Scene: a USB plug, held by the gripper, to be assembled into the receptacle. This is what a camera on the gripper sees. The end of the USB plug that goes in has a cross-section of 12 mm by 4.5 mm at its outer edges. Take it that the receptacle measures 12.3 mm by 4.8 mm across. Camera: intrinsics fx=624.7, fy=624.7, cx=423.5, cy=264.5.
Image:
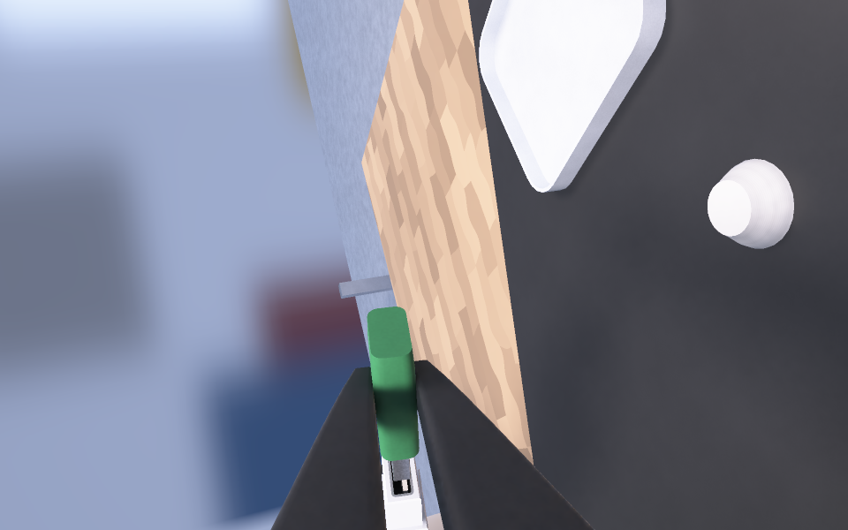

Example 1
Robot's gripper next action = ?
Move the USB plug 2.9 mm farther from the camera. Then slide it straight in.
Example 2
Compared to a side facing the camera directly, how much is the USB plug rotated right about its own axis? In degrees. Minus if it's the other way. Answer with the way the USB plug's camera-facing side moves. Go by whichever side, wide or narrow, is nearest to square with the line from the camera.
+2
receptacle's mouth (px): (400, 474)
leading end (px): (400, 461)
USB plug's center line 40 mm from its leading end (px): (390, 353)
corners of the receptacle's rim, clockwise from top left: (389, 456), (406, 454), (411, 492), (394, 495)
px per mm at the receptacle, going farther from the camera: 3.1
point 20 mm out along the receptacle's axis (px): (396, 429)
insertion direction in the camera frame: [0.03, 0.79, 0.61]
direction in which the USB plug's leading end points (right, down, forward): [0.03, 0.80, 0.60]
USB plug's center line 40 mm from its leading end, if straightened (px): (391, 355)
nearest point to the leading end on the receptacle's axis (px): (398, 452)
